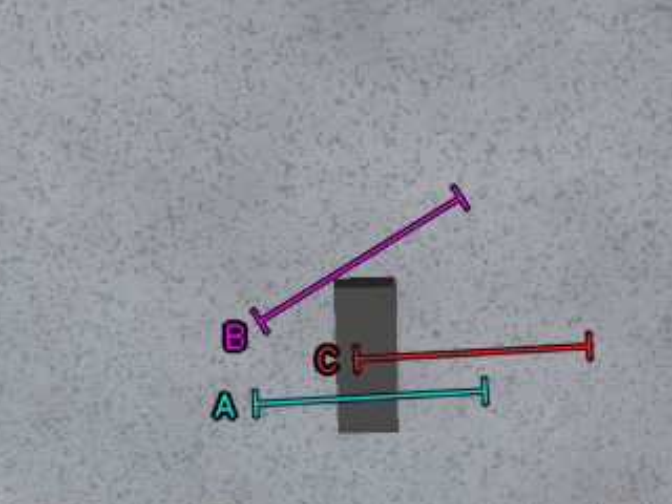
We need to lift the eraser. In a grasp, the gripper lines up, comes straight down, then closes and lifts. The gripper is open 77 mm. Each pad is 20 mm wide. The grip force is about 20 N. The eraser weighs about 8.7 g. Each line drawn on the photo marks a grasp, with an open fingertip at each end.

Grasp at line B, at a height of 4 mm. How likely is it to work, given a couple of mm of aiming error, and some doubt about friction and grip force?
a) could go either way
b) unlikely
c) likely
b
